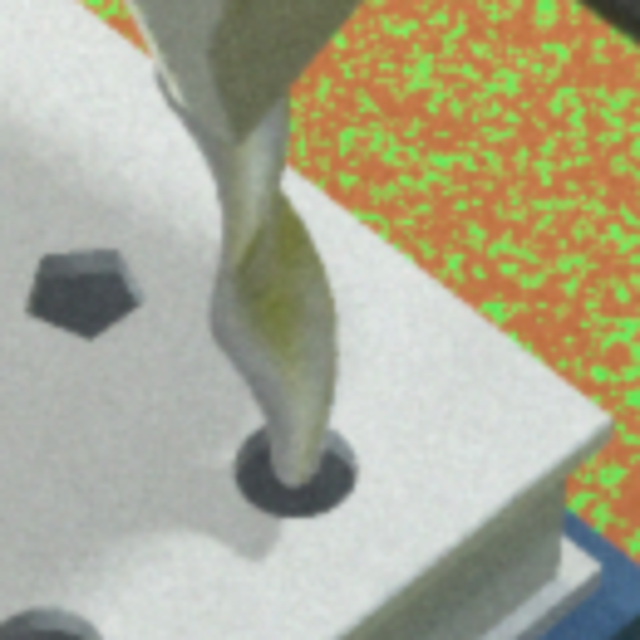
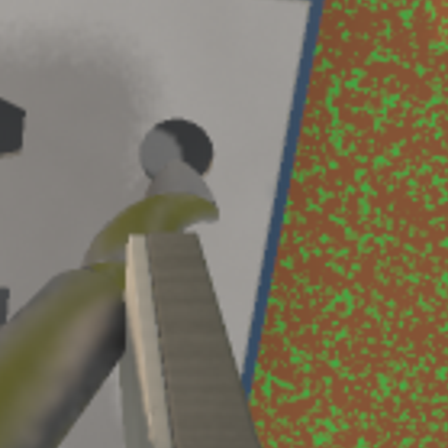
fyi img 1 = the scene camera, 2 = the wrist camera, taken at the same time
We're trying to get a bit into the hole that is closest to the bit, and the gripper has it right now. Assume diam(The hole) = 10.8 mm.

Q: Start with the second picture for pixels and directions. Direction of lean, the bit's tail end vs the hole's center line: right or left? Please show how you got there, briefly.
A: Leading end at (192, 191)
50 mm back along its center line: (79, 324)
If it were straight, that would be at (181, 338)
The difference has a component of 103.2 px left
At about 10.19 px/mm, that's 103.2 / 10.19 = 10.1 mm
Its tail end leans asin(10.1 / 50) = 12° that way, so its leading end points right
Answer: Left
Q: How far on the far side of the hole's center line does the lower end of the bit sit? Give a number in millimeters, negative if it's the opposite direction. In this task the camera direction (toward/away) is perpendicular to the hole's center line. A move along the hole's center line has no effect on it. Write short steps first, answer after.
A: The second picture: leading end at (192, 191), hole at (176, 155)
The first picture: leading end at (297, 442), hole at (296, 468)
Let g be the gap along the axis, d the offset away from the second picture's camera, and s the offset to the right in the second picture
s ≈ 2.7 mm
In the second picture it looks 4.7 mm out along the axis: 0.26 g + 0.97 d - 0.03 s = 4.7
In the first picture it looks 2.2 mm out along the axis: 0.61 g - 0.58 d - 0.54 s = 2.2
Solving: g = 8.5 mm, d = 2.6 mm
Answer: 2.6
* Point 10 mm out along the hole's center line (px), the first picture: (296, 394)
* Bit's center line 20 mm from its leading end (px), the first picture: (261, 265)
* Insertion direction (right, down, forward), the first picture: [0.00, 0.75, 0.66]
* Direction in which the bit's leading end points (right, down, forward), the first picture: [0.15, 0.82, 0.55]
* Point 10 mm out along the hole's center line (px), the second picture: (174, 173)
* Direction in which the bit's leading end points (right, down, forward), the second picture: [0.34, -0.29, 0.90]
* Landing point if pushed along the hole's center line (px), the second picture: (193, 175)
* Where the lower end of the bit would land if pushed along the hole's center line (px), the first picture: (297, 504)
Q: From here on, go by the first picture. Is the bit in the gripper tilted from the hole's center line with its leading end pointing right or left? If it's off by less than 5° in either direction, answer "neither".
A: Right
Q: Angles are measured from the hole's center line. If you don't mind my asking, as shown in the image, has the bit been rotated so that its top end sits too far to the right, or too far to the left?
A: Its top end sits 9° too far to the left.
